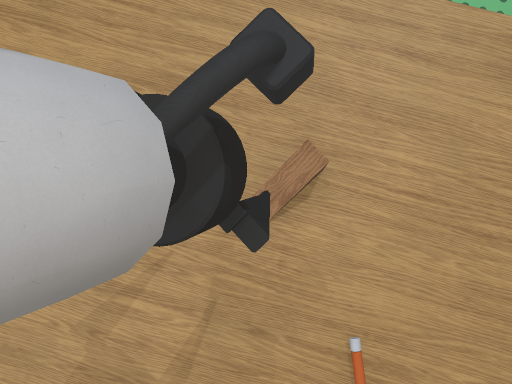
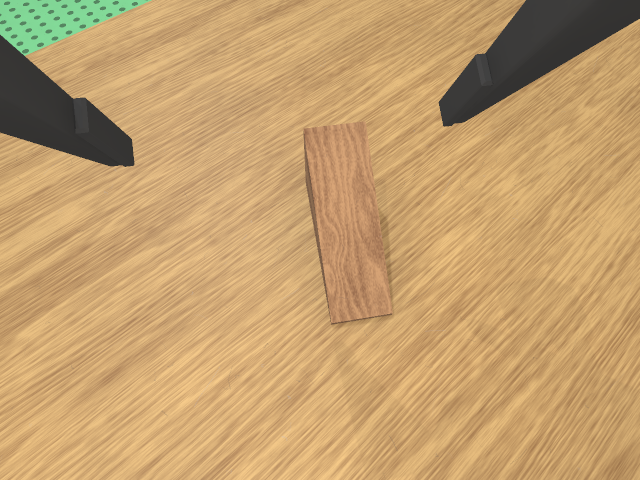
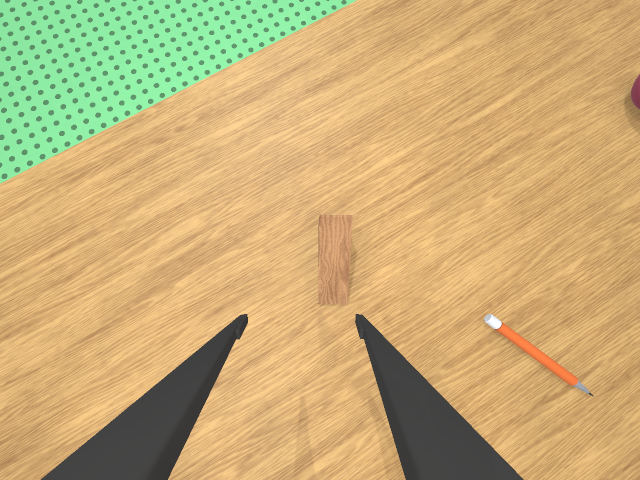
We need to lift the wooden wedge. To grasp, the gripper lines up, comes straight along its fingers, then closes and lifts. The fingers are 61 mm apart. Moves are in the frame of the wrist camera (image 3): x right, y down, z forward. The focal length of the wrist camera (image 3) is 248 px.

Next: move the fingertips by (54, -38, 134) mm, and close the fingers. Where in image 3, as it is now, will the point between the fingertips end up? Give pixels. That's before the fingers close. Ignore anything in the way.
(359, 245)

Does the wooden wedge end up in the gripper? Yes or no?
No

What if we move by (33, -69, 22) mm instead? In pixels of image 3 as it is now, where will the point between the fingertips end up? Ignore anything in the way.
(353, 202)
